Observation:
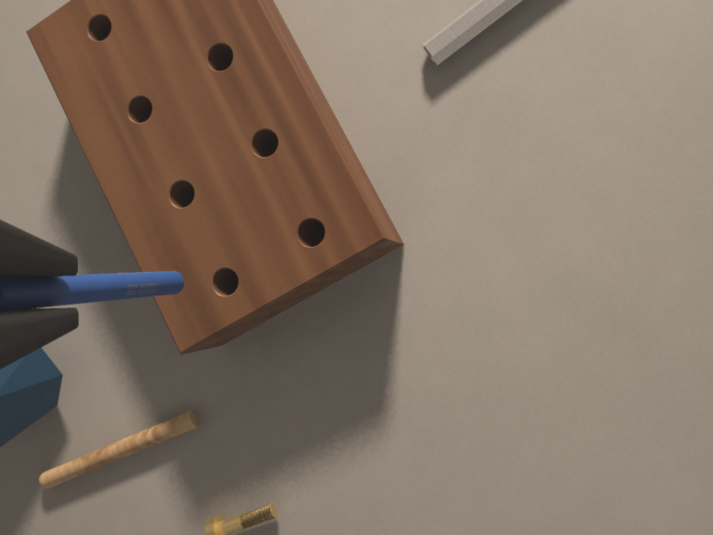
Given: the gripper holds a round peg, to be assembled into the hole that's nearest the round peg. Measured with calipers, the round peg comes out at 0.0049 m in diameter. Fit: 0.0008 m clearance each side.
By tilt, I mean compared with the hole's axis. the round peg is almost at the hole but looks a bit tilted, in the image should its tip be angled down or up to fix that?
its tip should be angled down.

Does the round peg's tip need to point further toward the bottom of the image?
Yes

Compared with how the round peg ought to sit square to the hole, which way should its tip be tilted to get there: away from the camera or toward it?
Away from the camera

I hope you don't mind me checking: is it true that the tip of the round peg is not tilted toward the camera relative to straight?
No

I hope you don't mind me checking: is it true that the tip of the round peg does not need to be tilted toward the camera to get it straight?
Yes

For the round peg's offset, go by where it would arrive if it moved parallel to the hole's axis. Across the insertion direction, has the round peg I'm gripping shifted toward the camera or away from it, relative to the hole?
It has shifted away from the camera.

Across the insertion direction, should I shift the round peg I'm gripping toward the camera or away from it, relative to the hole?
I should shift it toward the camera.

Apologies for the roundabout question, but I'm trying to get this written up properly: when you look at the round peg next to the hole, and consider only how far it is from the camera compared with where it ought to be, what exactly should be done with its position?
Move it closer to the camera
